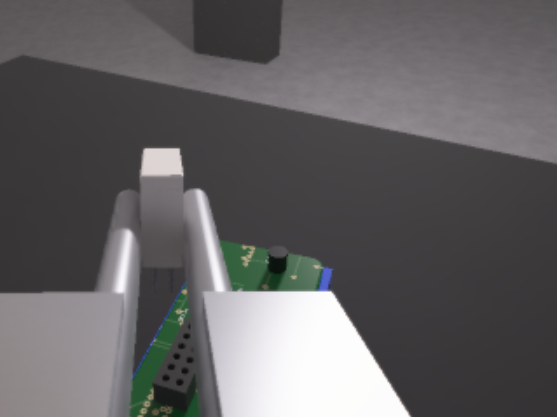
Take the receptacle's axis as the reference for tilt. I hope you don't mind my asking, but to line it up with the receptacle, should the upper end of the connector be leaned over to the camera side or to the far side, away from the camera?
Camera side
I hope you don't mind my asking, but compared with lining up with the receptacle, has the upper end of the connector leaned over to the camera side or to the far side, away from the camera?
Far side
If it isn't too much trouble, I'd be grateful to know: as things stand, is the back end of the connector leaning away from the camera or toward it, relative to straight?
Away
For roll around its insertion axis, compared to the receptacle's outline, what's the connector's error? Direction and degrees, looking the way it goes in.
Counterclockwise 23.6°
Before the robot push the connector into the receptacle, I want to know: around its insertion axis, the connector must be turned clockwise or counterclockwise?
Clockwise
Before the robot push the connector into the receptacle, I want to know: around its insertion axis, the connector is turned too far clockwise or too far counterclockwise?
Too far counterclockwise
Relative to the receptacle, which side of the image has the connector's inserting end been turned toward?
Left
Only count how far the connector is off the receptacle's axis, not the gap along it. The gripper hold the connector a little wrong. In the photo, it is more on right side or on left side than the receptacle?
Left side
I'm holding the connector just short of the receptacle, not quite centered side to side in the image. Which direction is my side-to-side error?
Leftward.
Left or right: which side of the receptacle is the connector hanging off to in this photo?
left
